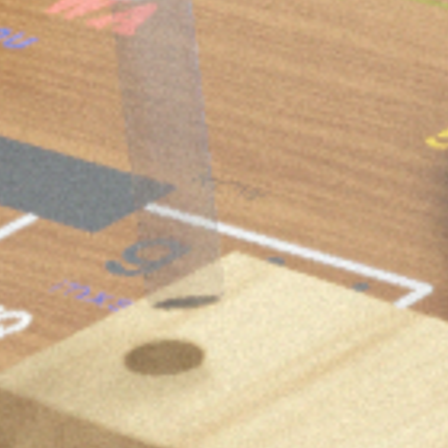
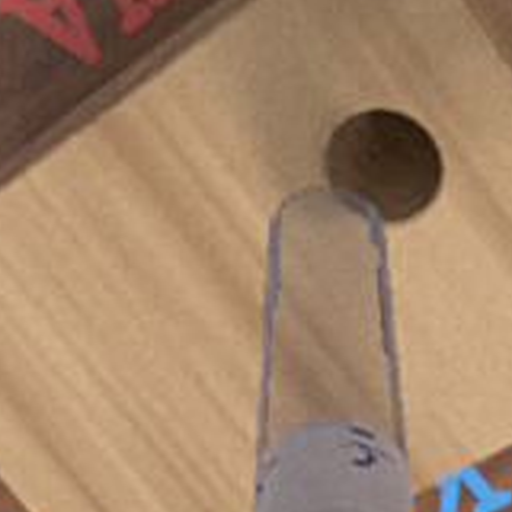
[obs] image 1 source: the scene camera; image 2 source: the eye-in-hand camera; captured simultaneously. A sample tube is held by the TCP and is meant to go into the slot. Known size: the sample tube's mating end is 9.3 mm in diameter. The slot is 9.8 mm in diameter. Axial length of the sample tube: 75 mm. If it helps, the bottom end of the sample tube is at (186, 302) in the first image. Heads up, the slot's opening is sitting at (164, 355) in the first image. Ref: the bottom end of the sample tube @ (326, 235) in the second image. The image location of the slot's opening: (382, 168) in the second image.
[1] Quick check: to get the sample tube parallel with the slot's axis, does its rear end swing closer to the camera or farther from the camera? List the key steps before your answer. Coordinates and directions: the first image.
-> If it were straight, the sample tube would be seen about 64° from end-on
It's seen about 79° from end-on
Its rear end leans 79 - 64 = 15° farther from the camera, so its tip points closer to the camera
So: Closer
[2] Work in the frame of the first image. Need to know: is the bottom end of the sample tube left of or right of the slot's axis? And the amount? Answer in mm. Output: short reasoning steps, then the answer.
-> Tip at (186, 302), slot at (164, 355)
Gap along the axis ≈ 7.8 mm
Pushed straight in, it lands at (191, 362)
Its miss has a component of 26.7 px right
Scale that way ≈ 8.48 px/mm
Offset = 26.7 / 8.48 = 3.1 mm
So: 3.1 mm right
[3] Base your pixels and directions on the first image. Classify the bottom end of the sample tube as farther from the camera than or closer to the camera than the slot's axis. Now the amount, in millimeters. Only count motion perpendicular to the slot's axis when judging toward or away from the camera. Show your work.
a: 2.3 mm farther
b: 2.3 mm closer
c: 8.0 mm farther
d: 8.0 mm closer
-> The first image: tip at (186, 302), slot at (164, 355)
The second image: tip at (326, 235), slot at (382, 168)
Let g be the gap along the axis, d the offset away from the first image's camera, and s the offset to the right in the first image
s ≈ 3.2 mm
In the first image it looks 6.0 mm out along the axis: 0.9 g + 0.44 d = 6.0
In the second image it looks -0.9 mm across the axis (right is positive): 0.93 d + 0.38 s = -0.9
Solving: g = 7.8 mm, d = -2.3 mm
So: b
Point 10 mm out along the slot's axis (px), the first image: (157, 280)
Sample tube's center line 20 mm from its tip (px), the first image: (166, 136)
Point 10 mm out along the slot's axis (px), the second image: (352, 215)
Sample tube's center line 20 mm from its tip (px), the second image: (329, 353)
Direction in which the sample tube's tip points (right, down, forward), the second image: [0.03, -0.48, 0.88]
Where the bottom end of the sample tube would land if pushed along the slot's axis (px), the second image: (350, 197)
